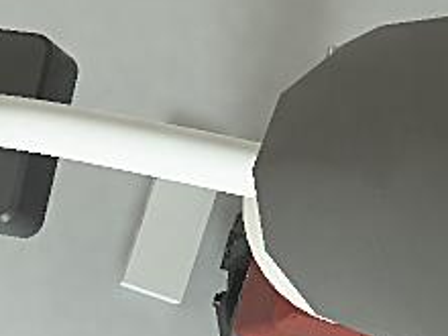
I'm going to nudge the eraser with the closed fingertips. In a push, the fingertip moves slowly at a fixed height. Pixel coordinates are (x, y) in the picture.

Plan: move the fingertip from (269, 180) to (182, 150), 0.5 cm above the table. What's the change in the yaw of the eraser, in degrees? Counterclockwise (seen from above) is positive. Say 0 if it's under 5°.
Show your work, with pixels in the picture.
In the picture, it goes mostly left.
The center of mass is at (172, 221).
The push's line passes above the center of mass.
Pushing left, above the center of mass, turns it counterclockwise.
Answer: 42
